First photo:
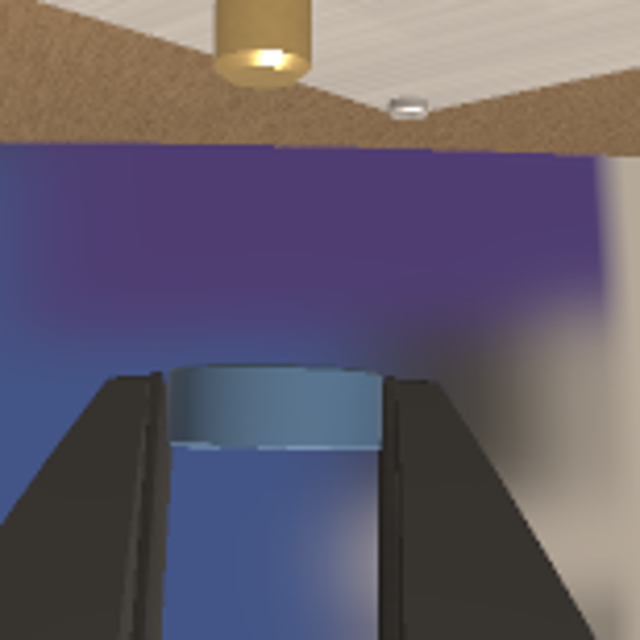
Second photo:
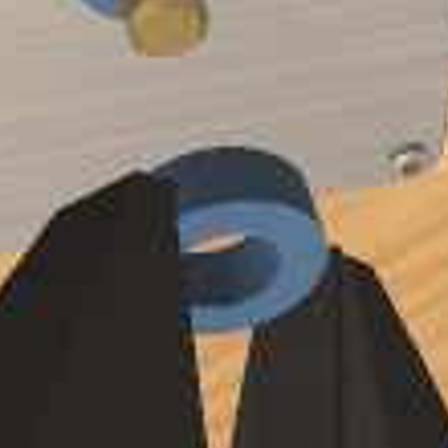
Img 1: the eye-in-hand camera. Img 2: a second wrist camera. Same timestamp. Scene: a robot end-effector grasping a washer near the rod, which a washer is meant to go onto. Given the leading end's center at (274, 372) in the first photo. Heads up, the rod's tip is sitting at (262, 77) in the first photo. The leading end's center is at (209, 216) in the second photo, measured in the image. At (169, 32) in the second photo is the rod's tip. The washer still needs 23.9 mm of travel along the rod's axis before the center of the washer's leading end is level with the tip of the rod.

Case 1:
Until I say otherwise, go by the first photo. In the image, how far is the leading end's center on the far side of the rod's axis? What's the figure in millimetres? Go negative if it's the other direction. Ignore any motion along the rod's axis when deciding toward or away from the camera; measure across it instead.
0.0

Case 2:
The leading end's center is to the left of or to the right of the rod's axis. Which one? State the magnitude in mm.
right, 1.5 mm

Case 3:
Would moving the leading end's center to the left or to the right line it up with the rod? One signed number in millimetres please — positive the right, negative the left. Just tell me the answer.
-1.5
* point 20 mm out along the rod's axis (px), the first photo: (256, 322)
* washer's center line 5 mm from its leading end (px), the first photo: (273, 436)
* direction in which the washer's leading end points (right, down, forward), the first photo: [0.02, -0.99, 0.14]
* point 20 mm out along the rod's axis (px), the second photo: (213, 187)
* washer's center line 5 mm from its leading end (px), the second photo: (223, 263)
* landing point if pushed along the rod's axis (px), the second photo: (158, 25)
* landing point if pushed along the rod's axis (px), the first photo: (280, 77)

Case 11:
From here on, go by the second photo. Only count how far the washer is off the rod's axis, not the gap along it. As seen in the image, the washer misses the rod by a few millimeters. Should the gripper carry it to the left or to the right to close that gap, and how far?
To the right, 0.9 mm

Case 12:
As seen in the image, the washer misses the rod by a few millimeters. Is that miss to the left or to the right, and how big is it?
To the left, 0.9 mm

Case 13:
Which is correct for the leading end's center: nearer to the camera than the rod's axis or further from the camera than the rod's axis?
nearer
